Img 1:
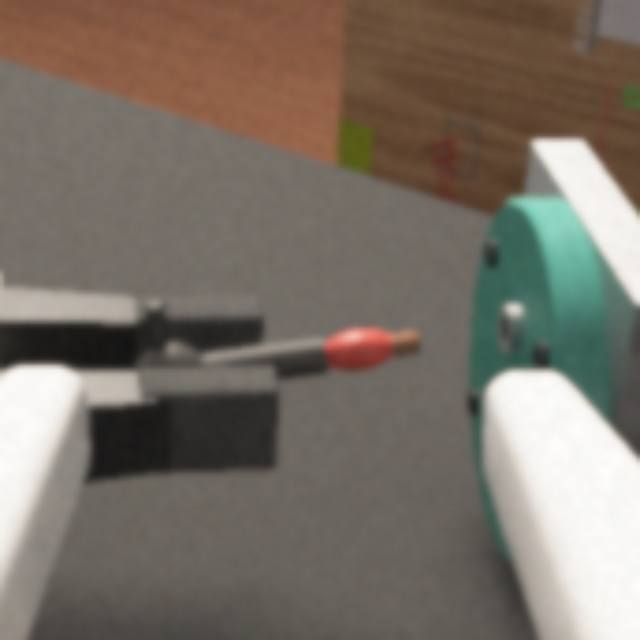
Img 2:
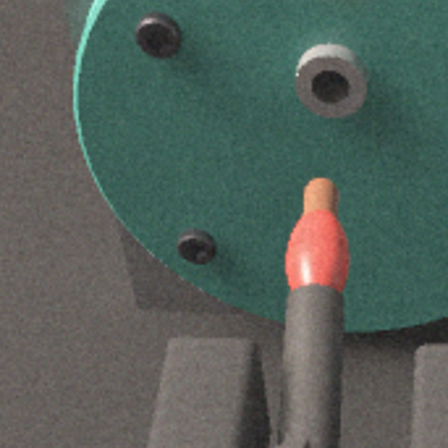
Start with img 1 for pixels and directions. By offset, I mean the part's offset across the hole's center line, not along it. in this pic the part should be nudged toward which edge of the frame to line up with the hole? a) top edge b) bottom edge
a

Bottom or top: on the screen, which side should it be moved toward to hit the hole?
top

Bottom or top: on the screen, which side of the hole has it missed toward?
bottom

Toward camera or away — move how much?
1 mm toward the camera.

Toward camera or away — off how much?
1 mm away from the camera.

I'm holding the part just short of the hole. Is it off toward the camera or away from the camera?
It's off away from the camera.

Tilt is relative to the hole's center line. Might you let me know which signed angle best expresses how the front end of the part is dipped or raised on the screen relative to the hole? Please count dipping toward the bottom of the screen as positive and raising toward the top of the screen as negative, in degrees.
-7°
